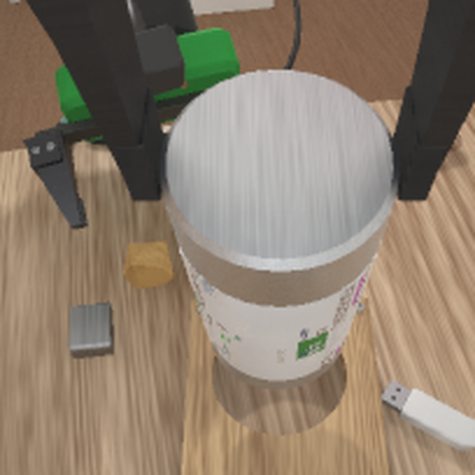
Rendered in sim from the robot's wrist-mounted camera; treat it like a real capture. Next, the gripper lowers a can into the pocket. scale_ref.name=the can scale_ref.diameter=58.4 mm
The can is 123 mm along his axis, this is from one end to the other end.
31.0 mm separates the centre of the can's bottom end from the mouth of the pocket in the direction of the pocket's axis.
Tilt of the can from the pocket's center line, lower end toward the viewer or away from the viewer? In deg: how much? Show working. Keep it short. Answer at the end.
If it were straight, the can would be seen about 32° from end-on
It's seen about 19° from end-on
Its rear end leans 32 - 19 = 13° toward the viewer, so its lower end points away from the viewer
Answer: away, 13°
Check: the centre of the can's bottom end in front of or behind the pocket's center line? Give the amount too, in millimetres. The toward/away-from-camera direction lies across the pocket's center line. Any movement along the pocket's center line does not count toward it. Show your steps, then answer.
Lower end at (277, 323), pocket at (279, 372)
Gap along the axis ≈ 31.0 mm
Pushed straight in, it lands at (275, 358)
Its miss has a component of 13.0 px away from the viewer
Scale that way ≈ 1.91 px/mm
Offset = 13.0 / 1.91 = 6.8 mm
Answer: behind, 6.8 mm
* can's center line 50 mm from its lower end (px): (278, 276)
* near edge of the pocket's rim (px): (274, 434)
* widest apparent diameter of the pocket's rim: 135 px
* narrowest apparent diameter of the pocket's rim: 118 px
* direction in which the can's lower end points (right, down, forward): [0.07, 0.42, 0.90]
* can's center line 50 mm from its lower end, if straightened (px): (282, 246)
